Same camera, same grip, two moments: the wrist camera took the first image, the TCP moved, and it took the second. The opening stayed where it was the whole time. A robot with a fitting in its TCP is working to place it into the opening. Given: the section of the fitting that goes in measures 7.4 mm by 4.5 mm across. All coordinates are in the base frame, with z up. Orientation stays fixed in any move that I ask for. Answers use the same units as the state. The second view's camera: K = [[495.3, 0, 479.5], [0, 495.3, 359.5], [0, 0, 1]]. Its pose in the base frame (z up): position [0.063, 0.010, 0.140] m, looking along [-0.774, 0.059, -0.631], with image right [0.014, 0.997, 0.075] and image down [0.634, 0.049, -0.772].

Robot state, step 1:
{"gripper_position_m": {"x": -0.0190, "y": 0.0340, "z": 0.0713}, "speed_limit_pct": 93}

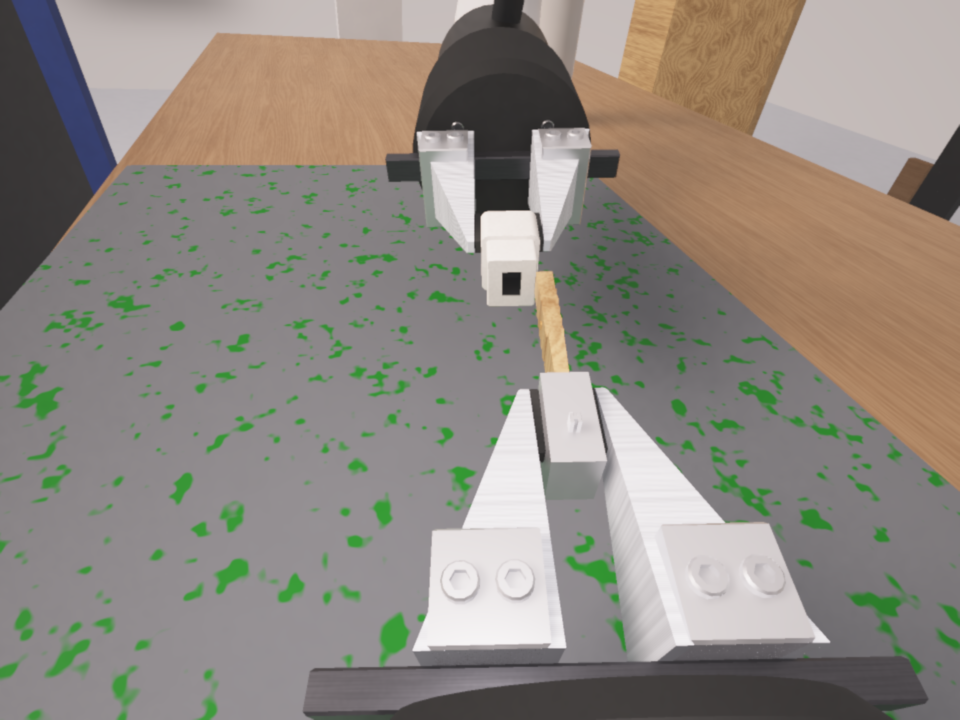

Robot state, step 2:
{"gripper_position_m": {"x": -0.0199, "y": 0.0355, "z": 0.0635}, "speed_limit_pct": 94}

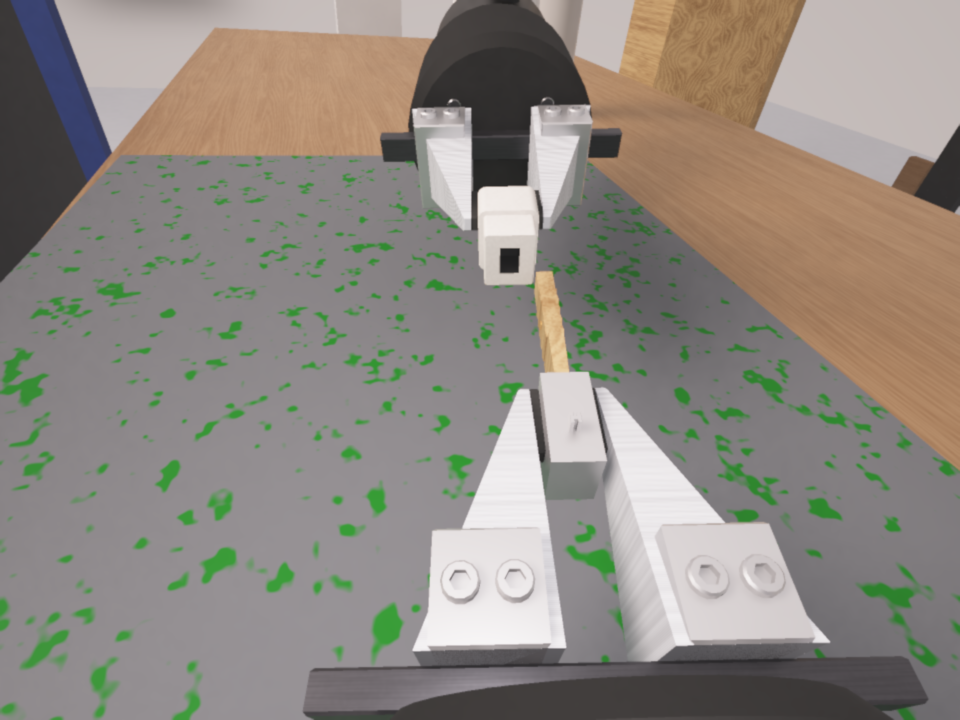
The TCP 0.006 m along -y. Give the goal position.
{"x": -0.0199, "y": 0.0295, "z": 0.0635}
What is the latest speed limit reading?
94%
